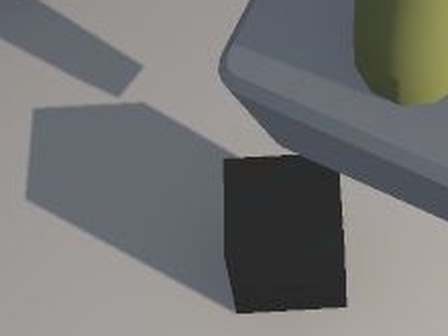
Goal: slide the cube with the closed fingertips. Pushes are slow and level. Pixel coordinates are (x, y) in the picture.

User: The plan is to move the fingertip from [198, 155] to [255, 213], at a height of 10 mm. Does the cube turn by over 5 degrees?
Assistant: Yes
